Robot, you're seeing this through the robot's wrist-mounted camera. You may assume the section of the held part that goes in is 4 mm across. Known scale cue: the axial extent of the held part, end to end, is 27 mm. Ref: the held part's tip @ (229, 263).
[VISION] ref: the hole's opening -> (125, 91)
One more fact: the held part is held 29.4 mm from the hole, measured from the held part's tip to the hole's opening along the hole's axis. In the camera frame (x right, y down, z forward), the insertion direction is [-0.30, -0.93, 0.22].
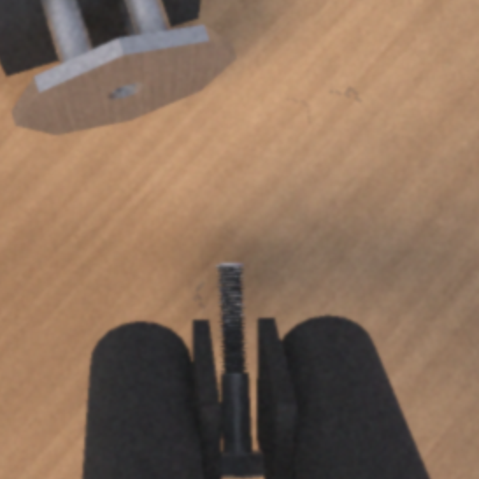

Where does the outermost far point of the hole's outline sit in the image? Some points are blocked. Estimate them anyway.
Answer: (127, 94)
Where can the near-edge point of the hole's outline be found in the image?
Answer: (124, 87)
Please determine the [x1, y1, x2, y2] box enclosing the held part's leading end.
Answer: [214, 262, 244, 265]
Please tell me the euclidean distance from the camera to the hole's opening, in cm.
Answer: 15.2 cm
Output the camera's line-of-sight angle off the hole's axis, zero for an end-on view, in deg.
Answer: 74.0
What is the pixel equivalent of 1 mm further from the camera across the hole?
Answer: 1.9
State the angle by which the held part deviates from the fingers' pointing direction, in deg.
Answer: 59.3
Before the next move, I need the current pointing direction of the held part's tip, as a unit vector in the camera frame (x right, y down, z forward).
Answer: [-0.03, -0.98, 0.18]
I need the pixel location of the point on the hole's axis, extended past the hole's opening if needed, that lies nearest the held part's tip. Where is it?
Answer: (188, 282)
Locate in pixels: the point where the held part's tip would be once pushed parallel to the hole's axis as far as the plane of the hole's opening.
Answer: (162, 63)
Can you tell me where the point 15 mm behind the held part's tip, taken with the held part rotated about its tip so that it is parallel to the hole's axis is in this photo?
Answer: (266, 373)
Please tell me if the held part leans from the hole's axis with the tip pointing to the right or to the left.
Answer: Right
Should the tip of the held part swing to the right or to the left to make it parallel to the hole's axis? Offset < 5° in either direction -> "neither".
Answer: Left
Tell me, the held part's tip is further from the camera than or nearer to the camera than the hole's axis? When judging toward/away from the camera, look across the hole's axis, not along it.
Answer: Nearer
